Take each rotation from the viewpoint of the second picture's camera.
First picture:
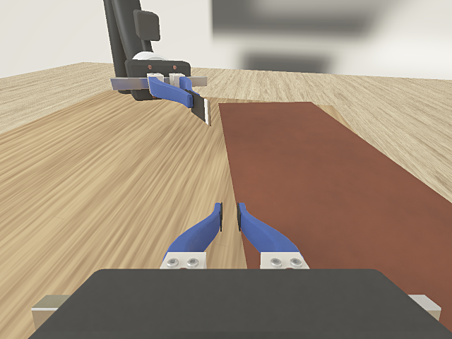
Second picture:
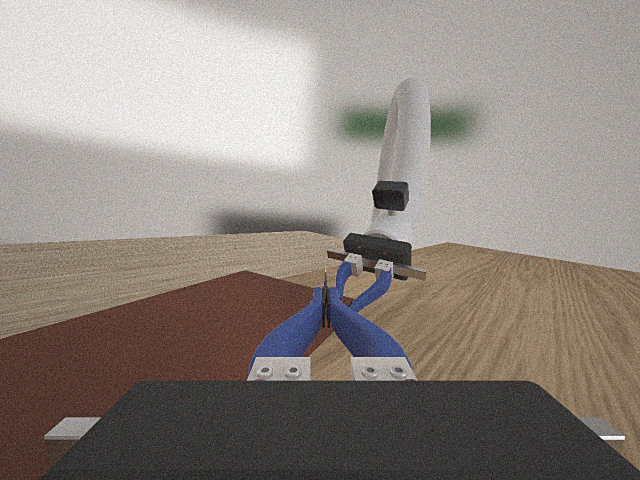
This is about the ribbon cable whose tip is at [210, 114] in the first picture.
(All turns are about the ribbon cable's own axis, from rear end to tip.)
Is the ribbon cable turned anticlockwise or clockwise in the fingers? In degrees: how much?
5° clockwise
